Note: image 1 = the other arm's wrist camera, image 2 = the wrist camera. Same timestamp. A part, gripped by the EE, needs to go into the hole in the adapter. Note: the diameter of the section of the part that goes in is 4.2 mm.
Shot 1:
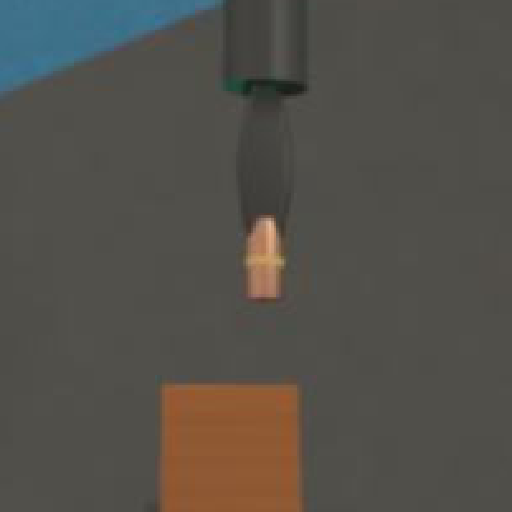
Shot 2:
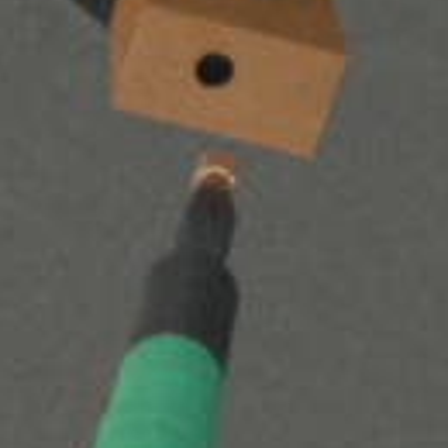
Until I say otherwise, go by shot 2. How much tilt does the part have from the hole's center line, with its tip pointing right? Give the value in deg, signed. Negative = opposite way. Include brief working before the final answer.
Tip at [218, 167]
30 mm back along its center line: [181, 336]
If it were straight, that would be at [237, 347]
The difference has a component of 54.9 px left
At about 10.88 px/mm, that's 54.9 / 10.88 = 5.0 mm
Its rear end leans asin(5.0 / 30) = 10° that way, so its tip points right
Final answer: 10
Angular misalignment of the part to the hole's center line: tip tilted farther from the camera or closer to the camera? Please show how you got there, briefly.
Tip at [218, 167]
30 mm back along its center line: [181, 336]
If it were straight, that would be at [237, 347]
The difference has a component of 13.0 px closer to the camera
At about 9.22 px/mm, that's 13.0 / 9.22 = 1.4 mm
Its rear end leans asin(1.4 / 30) = 3° that way, so its tip points farther from the camera
Final answer: farther
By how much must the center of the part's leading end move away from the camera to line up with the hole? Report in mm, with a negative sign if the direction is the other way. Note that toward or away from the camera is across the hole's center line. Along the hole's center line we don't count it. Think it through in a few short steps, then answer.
Shot 2: tip at [218, 167], hole at [214, 70]
Shot 1: tip at [264, 299], hole at [221, 408]
Let g be the gap along the axis, d the offset away from shot 2's camera, and s the offset to the right in shot 2
s ≈ -0.7 mm
In shot 2 it looks 10.1 mm out along the axis: 0.49 g + 0.87 d = 10.1
In shot 1 it looks 11.2 mm out along the axis: 0.98 g - 0.08 d - 0.2 s = 11.2
Solving: g = 11.7 mm, d = 5.0 mm
Final answer: -5.0
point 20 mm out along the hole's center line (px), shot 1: [220, 222]
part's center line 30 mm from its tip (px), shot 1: [265, 35]
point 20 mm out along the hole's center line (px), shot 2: [225, 169]
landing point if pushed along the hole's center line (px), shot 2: [212, 110]
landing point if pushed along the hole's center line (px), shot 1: [267, 411]
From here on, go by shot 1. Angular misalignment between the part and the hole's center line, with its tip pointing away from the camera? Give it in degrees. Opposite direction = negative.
10
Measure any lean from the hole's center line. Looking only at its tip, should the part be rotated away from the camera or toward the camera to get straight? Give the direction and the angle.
Toward the camera, 10°
